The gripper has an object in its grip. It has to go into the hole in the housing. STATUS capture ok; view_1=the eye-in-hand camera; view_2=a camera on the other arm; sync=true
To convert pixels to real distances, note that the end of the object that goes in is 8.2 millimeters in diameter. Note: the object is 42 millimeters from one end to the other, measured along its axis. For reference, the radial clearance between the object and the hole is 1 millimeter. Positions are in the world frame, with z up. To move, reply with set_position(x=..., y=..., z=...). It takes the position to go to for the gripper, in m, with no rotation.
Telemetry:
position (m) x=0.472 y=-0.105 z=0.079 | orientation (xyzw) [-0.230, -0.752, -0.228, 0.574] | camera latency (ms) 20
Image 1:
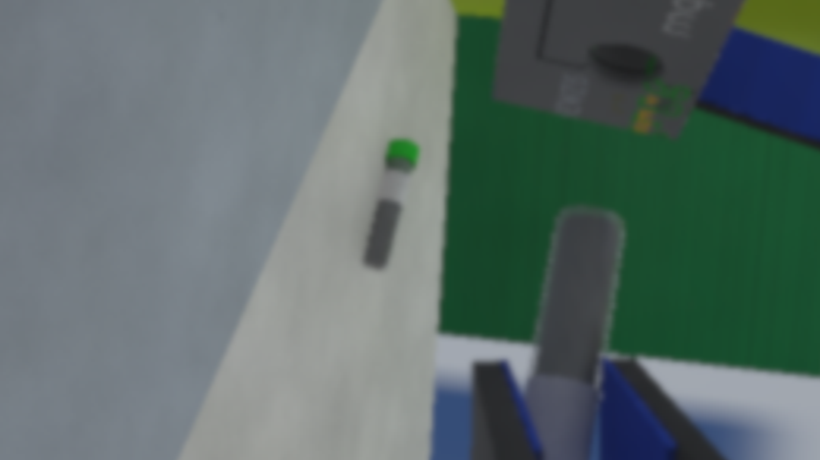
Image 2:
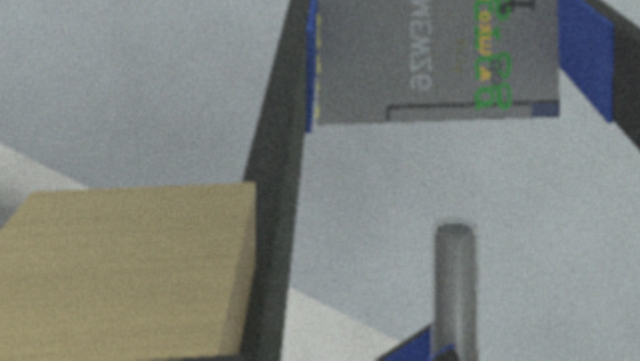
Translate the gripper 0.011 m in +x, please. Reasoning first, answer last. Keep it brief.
Now at x=0.472 y=-0.105 z=0.079
Move by x=0.011 y=0.000 z=0.000
x: 0.472 + 0.011 = 0.483
y: -0.105 + 0.000 = -0.105
z: 0.079 + 0.000 = 0.079
Final answer: set_position(x=0.483, y=-0.105, z=0.079)
